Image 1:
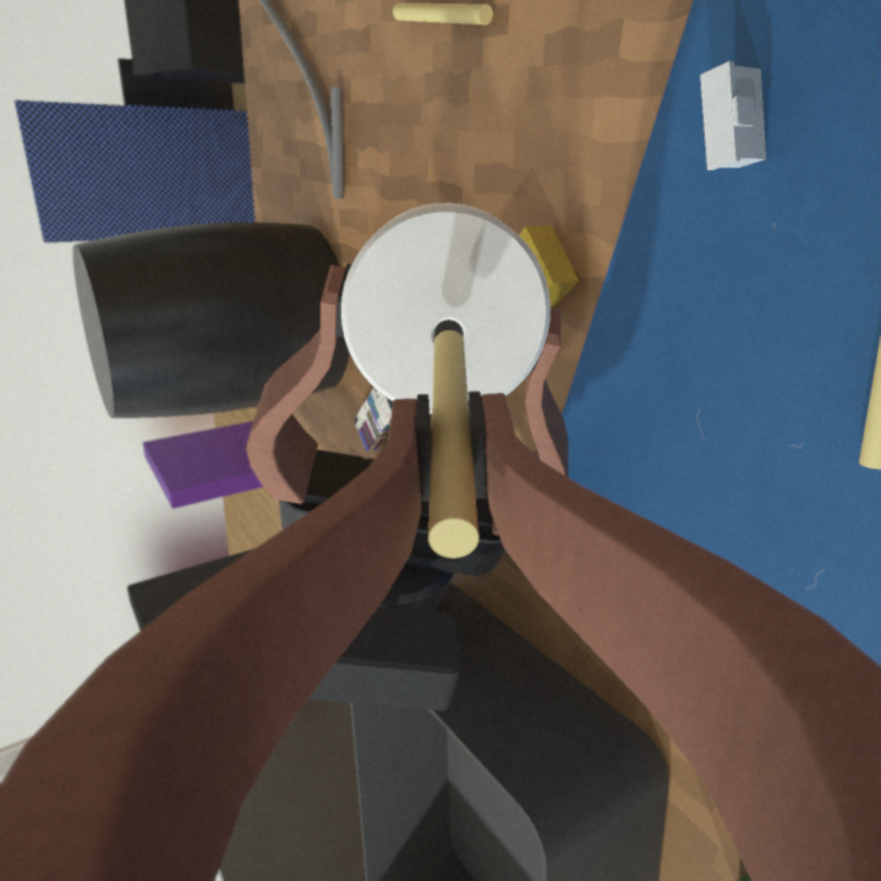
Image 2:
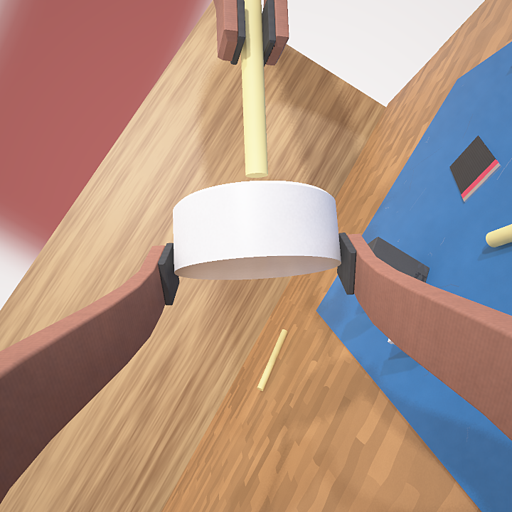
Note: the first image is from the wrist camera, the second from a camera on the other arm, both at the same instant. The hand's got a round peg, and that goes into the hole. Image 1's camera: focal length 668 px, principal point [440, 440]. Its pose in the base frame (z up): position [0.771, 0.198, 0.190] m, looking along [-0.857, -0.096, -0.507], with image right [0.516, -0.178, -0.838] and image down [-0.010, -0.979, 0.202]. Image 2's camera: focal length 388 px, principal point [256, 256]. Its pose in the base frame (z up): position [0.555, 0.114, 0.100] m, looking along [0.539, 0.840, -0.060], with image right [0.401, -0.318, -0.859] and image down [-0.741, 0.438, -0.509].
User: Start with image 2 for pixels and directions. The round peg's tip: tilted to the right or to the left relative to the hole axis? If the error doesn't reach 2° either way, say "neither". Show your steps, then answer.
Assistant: Tip at [256, 175]
50 mm back along its center line: [250, 16]
If it were straight, that would be at [248, 33]
The difference has a component of 3.5 px to the right
At about 3.09 px/mm, that's 3.5 / 3.09 = 1.1 mm
Its tail end leans asin(1.1 / 50) = 1° that way, so its tip points to the left
So: neither
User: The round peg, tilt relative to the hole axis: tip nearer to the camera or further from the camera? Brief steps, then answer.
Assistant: Tip at [256, 175]
50 mm back along its center line: [250, 16]
If it were straight, that would be at [248, 33]
The difference has a component of 18.2 px nearer to the camera
At about 2.33 px/mm, that's 18.2 / 2.33 = 7.8 mm
Its tail end leans asin(7.8 / 50) = 9° that way, so its tip points further from the camera
So: further
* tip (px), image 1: [449, 344]
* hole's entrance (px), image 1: [448, 335]
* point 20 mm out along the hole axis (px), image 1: [450, 355]
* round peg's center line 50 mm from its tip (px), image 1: [451, 460]
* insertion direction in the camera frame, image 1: [-0.01, -0.37, 0.93]
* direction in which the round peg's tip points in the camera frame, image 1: [0.00, -0.51, 0.86]
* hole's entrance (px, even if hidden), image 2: [258, 203]
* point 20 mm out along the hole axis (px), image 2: [255, 143]
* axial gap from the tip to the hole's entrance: 9.2 mm
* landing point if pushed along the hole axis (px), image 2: [258, 203]
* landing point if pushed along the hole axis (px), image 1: [448, 335]
